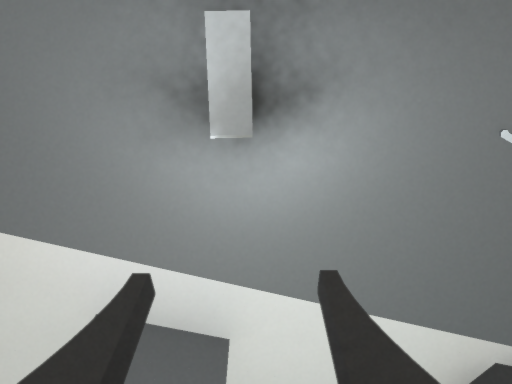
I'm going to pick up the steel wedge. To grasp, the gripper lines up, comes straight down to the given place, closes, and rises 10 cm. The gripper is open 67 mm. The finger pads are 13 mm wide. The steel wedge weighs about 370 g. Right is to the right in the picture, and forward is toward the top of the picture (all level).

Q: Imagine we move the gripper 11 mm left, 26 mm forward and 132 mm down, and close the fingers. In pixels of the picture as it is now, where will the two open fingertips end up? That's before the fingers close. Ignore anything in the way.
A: (185, 123) and (274, 121)

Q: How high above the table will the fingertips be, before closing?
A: 32 mm

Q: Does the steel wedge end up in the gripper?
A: No.

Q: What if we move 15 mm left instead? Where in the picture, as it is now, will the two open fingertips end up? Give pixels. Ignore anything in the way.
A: (116, 282) and (281, 280)

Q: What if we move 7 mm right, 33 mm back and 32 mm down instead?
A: (193, 279) and (313, 277)
